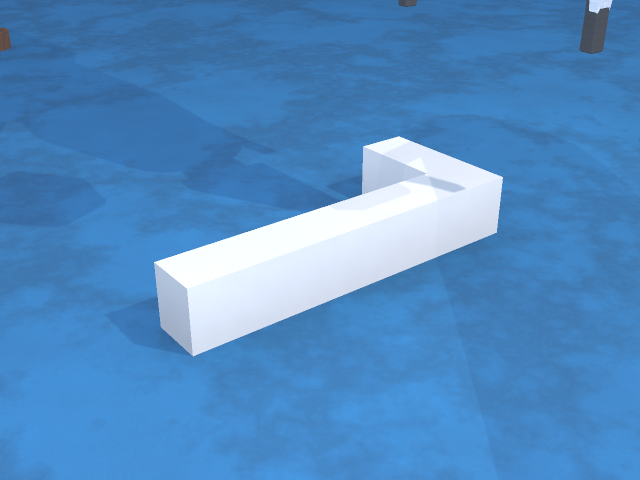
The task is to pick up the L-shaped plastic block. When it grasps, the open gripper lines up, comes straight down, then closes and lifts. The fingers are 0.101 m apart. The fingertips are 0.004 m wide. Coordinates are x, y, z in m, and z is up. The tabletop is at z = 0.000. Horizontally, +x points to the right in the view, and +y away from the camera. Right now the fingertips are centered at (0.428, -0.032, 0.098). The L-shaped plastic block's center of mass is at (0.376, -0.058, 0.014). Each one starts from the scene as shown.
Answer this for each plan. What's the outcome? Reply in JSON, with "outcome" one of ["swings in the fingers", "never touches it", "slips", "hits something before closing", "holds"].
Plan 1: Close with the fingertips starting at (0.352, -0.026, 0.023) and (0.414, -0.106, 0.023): {"outcome": "holds"}
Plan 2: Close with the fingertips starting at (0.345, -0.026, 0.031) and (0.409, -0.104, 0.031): {"outcome": "never touches it"}
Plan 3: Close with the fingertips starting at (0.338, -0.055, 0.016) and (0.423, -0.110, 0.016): {"outcome": "holds"}
